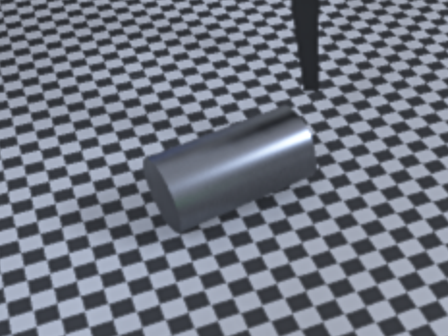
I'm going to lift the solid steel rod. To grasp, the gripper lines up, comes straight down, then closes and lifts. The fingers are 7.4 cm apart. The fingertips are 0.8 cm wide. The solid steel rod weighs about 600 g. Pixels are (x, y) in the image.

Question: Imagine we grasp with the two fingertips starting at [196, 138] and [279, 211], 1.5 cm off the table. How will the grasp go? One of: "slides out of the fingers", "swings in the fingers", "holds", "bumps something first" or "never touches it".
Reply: holds
